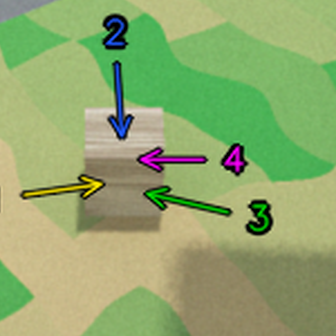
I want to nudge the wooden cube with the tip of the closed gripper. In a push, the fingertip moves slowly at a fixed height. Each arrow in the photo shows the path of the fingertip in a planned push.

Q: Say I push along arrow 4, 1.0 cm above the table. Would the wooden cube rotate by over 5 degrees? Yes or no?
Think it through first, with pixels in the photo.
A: The push goes from (203, 159) to (141, 159).
In the photo, it goes mostly left.
The center of mass is at (123, 161). Projected to the push's height, it's at (123, 173).
The push's line passes above the center of mass.
Pushing left, above the center of mass, turns it counterclockwise.
Answer: Yes
